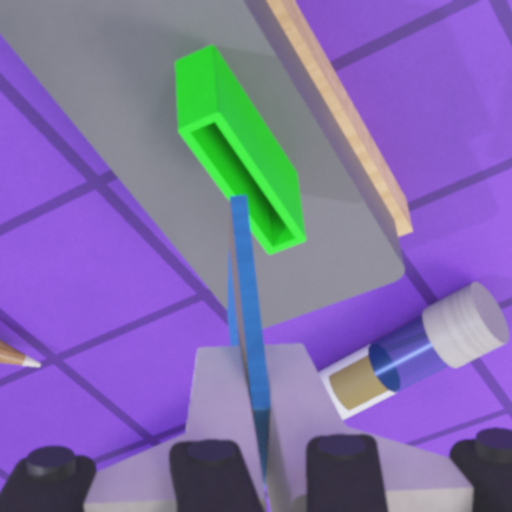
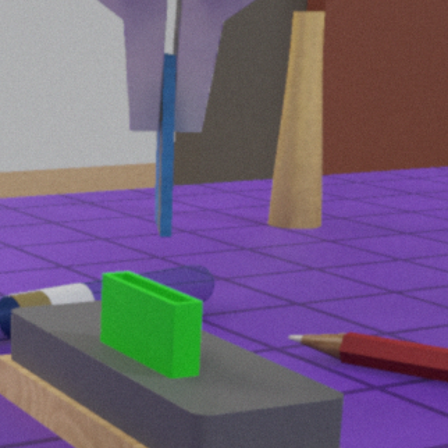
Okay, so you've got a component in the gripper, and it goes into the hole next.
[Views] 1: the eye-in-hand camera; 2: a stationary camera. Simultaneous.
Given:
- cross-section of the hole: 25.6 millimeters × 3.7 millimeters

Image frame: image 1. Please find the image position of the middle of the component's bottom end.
(236, 256)
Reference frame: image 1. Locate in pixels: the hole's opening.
(245, 188)
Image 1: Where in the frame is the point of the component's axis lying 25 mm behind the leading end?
(252, 414)
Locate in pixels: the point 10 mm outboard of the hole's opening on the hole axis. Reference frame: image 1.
(250, 241)
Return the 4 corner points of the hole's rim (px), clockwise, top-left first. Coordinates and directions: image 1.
(189, 132), (214, 121), (296, 238), (272, 247)
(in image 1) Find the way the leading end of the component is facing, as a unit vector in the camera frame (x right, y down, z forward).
[-0.06, -0.80, 0.59]
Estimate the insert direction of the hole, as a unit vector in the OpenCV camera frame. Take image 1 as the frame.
[-0.04, -0.78, 0.62]
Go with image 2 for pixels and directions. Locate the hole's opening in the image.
(150, 287)
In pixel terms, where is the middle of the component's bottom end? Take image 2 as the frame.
(162, 228)
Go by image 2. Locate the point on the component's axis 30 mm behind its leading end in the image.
(166, 65)
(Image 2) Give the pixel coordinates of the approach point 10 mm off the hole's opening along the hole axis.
(152, 234)
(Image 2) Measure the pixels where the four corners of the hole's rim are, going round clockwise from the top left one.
(109, 274), (126, 272), (194, 301), (176, 302)
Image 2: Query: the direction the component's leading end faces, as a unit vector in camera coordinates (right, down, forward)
[0.01, 0.98, 0.22]
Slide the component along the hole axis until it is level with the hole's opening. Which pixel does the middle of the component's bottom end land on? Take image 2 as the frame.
(160, 285)
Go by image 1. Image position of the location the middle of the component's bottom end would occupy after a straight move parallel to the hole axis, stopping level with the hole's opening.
(231, 197)
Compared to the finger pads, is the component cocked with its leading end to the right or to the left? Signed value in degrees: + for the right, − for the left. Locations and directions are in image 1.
-1
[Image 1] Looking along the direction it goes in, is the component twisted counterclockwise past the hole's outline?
No.
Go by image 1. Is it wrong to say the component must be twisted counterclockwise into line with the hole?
No
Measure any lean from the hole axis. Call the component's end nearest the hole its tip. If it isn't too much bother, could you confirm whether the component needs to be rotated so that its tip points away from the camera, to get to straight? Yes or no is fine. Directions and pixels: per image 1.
Yes
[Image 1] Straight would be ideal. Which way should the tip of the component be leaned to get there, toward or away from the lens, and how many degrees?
Away from the lens, 2°
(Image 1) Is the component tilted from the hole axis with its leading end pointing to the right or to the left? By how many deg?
Left, 1 deg
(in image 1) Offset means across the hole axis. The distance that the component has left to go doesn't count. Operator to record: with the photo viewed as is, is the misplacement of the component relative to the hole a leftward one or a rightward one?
Leftward
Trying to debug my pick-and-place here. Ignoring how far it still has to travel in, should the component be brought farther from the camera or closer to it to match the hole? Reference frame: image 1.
Closer
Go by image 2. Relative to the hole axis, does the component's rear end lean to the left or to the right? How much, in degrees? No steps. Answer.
Left, 1 deg
